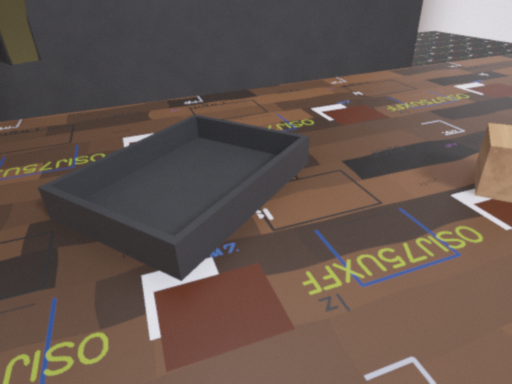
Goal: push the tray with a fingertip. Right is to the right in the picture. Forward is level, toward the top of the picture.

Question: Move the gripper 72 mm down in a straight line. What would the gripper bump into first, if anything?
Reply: The table
